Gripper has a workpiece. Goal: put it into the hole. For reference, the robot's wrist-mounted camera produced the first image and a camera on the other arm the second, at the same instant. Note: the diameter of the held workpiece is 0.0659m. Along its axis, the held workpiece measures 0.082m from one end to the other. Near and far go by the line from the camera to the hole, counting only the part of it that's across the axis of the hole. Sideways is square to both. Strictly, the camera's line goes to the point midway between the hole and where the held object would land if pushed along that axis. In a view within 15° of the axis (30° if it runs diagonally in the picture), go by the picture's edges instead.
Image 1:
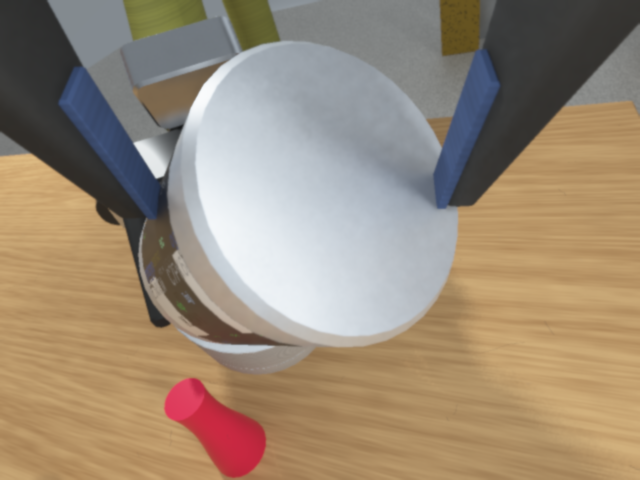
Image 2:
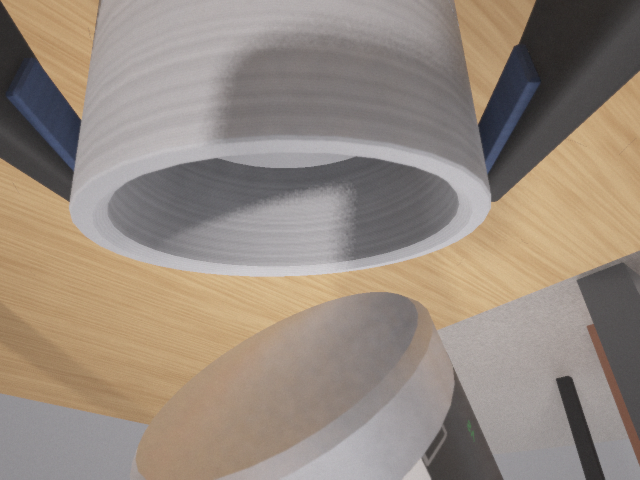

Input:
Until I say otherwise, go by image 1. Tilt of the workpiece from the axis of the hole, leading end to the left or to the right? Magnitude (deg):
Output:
20° left

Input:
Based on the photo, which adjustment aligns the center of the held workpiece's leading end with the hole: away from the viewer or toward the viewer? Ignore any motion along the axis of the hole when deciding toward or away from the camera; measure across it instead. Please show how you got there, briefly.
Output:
Image 1: leading end at [232, 255], hole at [246, 263]
Image 2: leading end at [280, 362], hole at [290, 238]
Let g be the gap along the axis, d the offset away from image 1's camera, and s the offset to the right in image 1
s ≈ -4.0 mm
In image 1 it looks 4.8 mm out along the axis: 0.45 g + 0.89 d + 0.02 s = 4.8
In image 2 it looks 26.3 mm out along the axis: 0.96 g - 0.29 d - 0.04 s = 26.3
Solving: g = 25.1 mm, d = -7.2 mm
=> Away

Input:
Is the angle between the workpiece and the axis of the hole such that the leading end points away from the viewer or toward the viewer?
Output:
Away
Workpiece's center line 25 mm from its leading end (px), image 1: [254, 241]
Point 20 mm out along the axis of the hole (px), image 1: [237, 242]
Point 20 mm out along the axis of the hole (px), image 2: [292, 335]
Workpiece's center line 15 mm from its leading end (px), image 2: [310, 421]
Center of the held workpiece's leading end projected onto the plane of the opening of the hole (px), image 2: [277, 249]
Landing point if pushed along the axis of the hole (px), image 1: [244, 280]
